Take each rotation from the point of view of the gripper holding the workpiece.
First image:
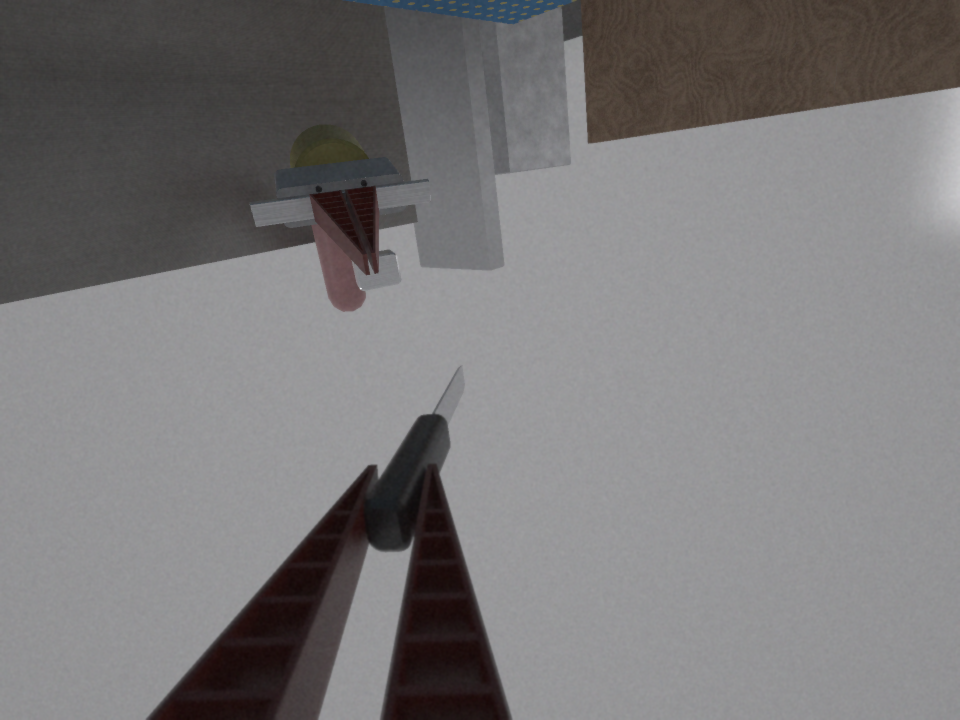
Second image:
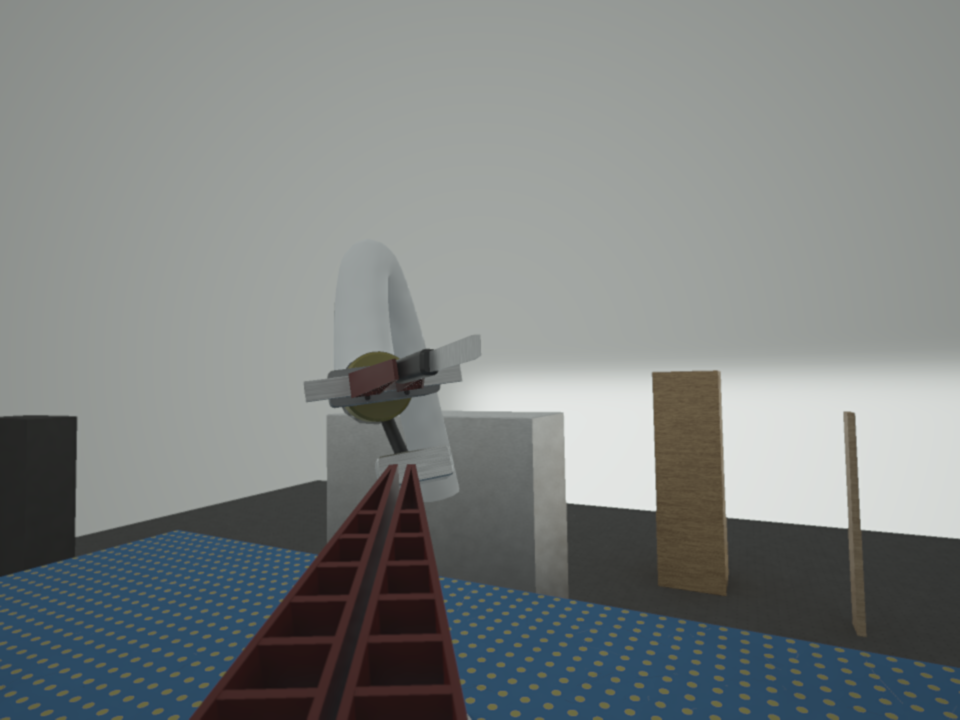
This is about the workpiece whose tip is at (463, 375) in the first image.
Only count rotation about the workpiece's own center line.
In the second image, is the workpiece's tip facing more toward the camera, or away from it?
toward

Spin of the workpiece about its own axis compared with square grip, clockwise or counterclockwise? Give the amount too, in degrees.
7° counterclockwise
